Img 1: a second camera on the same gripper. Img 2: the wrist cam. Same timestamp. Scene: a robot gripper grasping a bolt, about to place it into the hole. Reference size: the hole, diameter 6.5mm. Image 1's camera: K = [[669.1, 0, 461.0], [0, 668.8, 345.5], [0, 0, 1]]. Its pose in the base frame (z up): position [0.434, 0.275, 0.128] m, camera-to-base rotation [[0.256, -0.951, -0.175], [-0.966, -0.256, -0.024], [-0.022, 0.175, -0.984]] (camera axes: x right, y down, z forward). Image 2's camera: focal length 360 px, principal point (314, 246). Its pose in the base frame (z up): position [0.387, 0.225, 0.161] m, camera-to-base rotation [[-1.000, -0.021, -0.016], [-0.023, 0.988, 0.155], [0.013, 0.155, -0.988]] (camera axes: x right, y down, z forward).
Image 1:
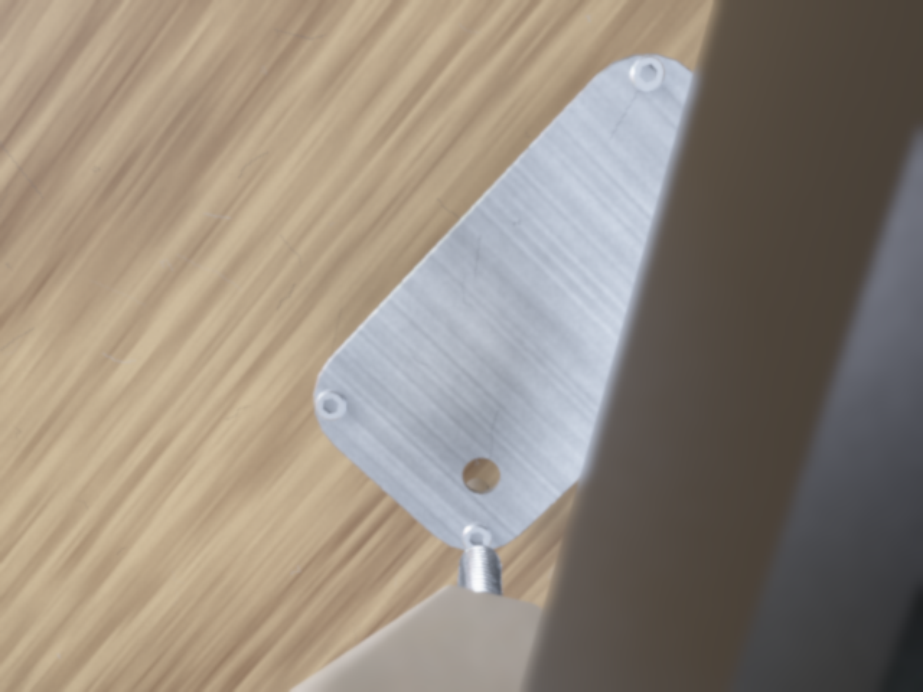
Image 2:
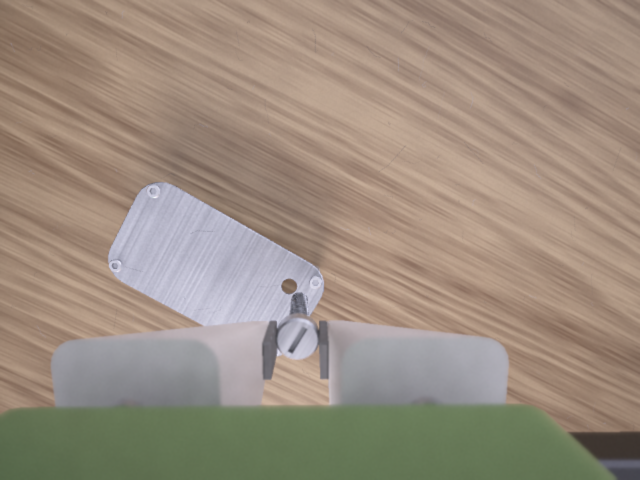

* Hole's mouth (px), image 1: (481, 476)
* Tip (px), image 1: (480, 563)
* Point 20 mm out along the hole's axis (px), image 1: (482, 528)
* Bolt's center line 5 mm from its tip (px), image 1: (479, 582)
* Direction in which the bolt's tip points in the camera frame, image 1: [0.04, -0.18, 0.98]
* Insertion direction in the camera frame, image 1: [0.02, -0.17, 0.98]
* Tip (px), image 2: (299, 299)
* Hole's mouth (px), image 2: (289, 286)
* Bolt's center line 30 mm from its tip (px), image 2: (297, 335)
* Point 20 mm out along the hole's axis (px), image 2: (285, 301)
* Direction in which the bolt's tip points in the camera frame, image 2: [-0.03, -0.17, 0.99]
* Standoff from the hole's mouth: 21 mm
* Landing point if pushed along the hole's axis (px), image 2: (301, 284)
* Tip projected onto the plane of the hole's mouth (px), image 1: (479, 503)
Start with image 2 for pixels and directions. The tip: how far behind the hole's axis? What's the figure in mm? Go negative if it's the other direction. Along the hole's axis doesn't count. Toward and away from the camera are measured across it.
-2
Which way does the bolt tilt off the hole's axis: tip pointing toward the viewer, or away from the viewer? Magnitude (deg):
Toward, 1°
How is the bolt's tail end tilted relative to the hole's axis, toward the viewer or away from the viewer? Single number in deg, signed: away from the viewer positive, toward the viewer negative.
1
